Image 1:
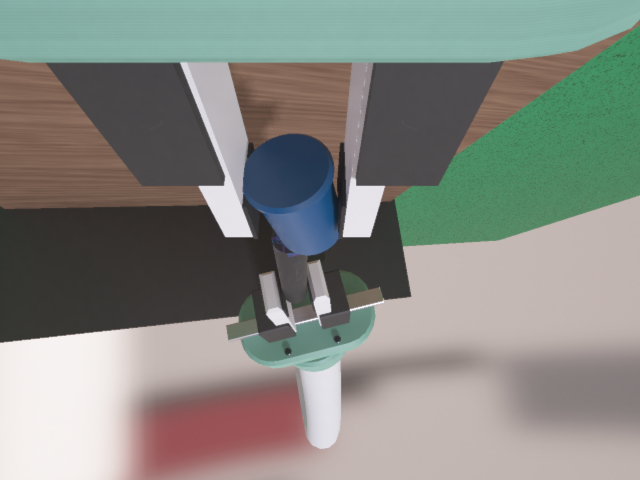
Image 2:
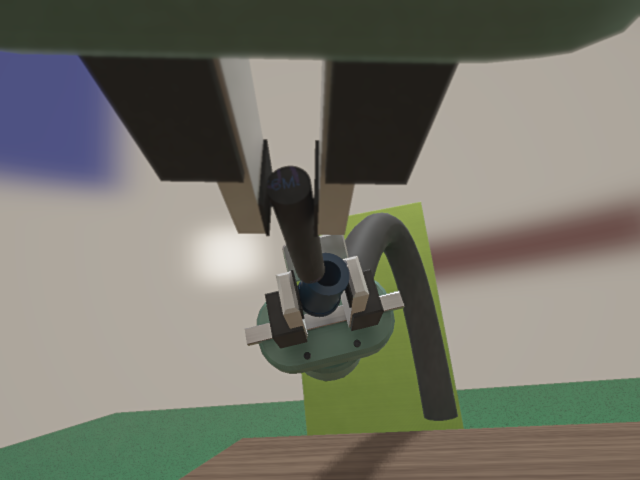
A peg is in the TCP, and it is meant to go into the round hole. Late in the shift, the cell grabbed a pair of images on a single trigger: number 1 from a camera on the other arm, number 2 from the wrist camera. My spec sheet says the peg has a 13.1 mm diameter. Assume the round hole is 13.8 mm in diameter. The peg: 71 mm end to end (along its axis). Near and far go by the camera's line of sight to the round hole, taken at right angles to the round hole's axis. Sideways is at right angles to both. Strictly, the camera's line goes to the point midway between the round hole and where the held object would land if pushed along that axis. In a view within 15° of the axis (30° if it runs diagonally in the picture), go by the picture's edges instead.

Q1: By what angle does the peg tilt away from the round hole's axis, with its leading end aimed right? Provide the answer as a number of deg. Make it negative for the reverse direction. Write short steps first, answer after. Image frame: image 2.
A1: Leading end at (310, 270)
50 mm back along its center line: (297, 219)
If it were straight, that would be at (328, 212)
The difference has a component of 25.9 px left
At about 2.93 px/mm, that's 25.9 / 2.93 = 8.8 mm
Its tail end leans asin(8.8 / 50) = 10° that way, so its leading end points right
So: 10
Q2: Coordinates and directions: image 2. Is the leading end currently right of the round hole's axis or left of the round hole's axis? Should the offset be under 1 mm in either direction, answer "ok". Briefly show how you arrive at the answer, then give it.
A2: Leading end at (310, 270), round hole at (327, 273)
Gap along the axis ≈ 8.8 mm
Pushed straight in, it lands at (308, 277)
Its miss has a component of 16.5 px left
Scale that way ≈ 2.07 px/mm
Offset = 16.5 / 2.07 = 8.0 mm
So: Left
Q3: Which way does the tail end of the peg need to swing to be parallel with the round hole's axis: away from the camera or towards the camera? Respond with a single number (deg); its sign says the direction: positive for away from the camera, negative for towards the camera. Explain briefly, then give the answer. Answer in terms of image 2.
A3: Leading end at (310, 270)
50 mm back along its center line: (297, 219)
If it were straight, that would be at (328, 212)
The difference has a component of 15.3 px towards the camera
At about 2.48 px/mm, that's 15.3 / 2.48 = 6.2 mm
Its tail end leans asin(6.2 / 50) = 7° that way, so its leading end points away from the camera
So: 7
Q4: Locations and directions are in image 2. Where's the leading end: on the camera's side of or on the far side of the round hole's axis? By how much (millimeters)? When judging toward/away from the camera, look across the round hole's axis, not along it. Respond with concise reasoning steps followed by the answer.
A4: Leading end at (310, 270), round hole at (327, 273)
Gap along the axis ≈ 8.8 mm
Pushed straight in, it lands at (308, 277)
Its miss has a component of 10.1 px towards the camera
Scale that way ≈ 1.89 px/mm
Offset = 10.1 / 1.89 = 5.3 mm
So: 5.3 mm to the camera's side
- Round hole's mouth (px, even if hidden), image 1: (310, 224)
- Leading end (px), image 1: (289, 236)
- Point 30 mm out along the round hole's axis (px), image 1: (325, 257)
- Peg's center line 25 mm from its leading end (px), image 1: (291, 261)
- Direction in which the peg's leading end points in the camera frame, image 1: [0.03, -0.41, -0.91]
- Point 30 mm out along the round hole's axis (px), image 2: (338, 245)
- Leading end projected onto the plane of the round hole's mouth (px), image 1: (283, 226)
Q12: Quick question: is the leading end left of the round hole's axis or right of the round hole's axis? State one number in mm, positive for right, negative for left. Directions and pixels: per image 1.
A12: -8.5
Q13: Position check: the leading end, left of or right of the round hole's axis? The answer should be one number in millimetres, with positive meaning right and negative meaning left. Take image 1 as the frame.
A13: -8.5
